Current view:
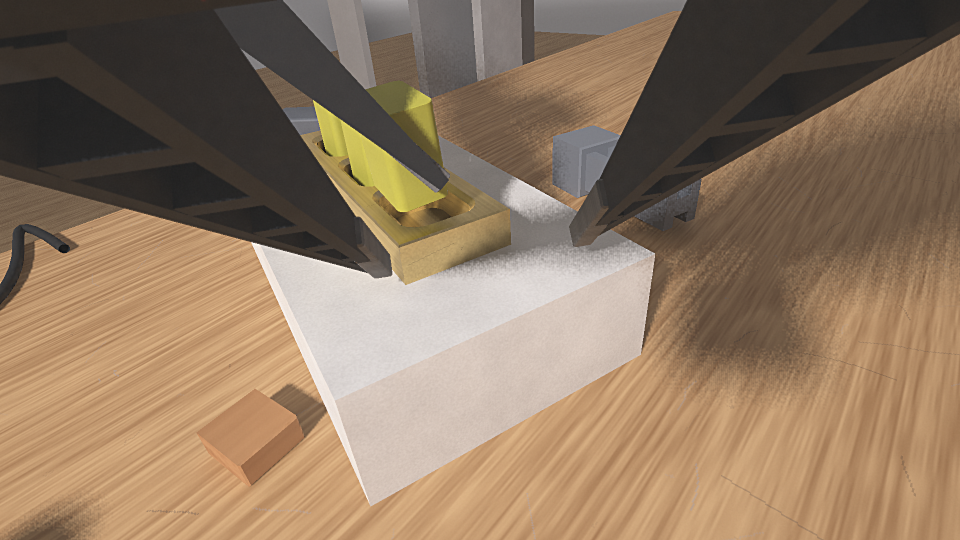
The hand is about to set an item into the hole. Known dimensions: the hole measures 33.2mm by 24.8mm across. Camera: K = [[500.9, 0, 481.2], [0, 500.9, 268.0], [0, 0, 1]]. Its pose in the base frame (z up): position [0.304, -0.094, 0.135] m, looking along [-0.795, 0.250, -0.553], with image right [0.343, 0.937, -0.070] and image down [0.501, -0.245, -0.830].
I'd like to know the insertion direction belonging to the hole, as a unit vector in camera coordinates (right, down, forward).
[0.07, 0.83, 0.55]
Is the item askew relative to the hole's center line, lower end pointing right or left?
right
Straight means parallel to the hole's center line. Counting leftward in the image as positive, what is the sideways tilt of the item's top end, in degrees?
3°
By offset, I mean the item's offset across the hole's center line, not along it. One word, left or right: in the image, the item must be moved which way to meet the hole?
right
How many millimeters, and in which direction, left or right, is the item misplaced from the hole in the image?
4 mm, left
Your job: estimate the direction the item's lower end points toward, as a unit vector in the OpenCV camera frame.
[0.11, 0.77, 0.62]
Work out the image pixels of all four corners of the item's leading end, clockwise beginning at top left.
(371, 182), (418, 166), (451, 195), (400, 214)
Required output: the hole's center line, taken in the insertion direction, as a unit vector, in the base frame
[0.00, 0.00, -1.00]
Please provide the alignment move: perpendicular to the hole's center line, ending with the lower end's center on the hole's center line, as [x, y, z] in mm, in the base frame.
[-1.6, 3.9, 0.0]
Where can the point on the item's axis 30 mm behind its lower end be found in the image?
(390, 102)
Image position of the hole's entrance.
(422, 199)
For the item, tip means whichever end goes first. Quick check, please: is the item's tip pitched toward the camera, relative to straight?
No
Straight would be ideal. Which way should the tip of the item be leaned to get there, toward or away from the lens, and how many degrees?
Toward the lens, 5°
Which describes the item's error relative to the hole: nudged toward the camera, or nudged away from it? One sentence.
It's nudged toward the camera.
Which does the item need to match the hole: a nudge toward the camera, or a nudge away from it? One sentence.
It needs a nudge away from the camera.
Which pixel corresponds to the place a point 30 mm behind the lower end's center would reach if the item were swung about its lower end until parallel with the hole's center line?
(395, 99)
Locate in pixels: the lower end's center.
(410, 188)
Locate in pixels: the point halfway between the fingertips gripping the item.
(418, 165)
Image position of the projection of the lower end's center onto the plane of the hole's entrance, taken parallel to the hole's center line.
(412, 203)
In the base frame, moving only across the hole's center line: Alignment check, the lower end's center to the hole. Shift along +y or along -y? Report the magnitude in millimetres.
+y, 4 mm
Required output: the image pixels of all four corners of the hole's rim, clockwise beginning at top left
(372, 193), (432, 175), (476, 205), (409, 228)
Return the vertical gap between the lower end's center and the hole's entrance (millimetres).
6 mm
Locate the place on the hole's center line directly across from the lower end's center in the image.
(420, 184)
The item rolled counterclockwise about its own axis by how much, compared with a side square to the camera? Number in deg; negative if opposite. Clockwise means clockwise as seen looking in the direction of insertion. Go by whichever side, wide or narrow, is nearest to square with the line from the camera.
17
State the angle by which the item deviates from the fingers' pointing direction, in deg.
34 deg
